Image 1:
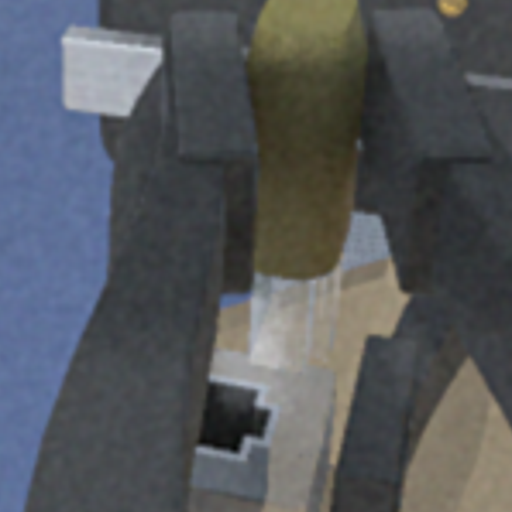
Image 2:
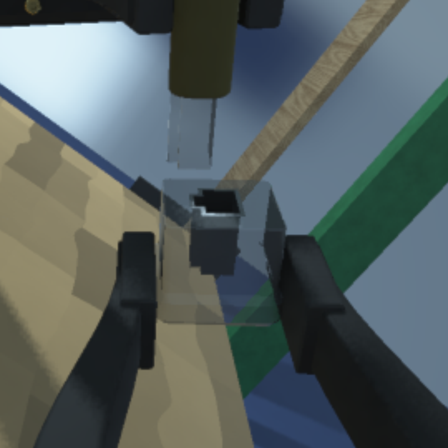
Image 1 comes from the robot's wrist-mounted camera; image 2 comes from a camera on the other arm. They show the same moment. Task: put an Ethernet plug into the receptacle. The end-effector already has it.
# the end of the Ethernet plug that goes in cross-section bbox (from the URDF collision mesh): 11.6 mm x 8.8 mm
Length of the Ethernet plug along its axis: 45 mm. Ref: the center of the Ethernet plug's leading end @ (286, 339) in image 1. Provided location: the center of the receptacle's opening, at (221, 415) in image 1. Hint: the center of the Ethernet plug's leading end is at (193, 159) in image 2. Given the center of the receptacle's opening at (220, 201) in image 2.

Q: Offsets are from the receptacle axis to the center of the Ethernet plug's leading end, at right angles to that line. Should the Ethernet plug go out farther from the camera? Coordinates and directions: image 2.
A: Yes
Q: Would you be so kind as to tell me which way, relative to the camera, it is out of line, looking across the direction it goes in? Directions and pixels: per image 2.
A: Toward the camera
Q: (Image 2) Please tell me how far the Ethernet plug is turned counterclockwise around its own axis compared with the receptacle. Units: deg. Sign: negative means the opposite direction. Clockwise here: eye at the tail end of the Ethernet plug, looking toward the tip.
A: -2
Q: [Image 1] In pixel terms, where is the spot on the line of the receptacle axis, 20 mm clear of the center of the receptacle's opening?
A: (225, 288)
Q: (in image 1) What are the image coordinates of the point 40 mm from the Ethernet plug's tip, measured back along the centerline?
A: (305, 50)
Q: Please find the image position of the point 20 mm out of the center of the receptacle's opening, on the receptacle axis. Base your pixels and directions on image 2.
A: (229, 112)
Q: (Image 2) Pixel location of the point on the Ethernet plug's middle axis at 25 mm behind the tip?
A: (202, 34)
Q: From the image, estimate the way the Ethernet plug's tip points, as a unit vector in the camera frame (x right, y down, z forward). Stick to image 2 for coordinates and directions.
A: [0.00, 0.85, 0.52]
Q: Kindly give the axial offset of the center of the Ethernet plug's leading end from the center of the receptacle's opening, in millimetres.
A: 11 mm
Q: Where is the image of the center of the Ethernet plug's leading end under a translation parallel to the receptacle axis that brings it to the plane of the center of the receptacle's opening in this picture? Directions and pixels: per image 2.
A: (189, 208)
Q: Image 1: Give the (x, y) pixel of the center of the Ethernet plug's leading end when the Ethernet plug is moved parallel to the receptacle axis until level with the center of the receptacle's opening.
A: (282, 407)
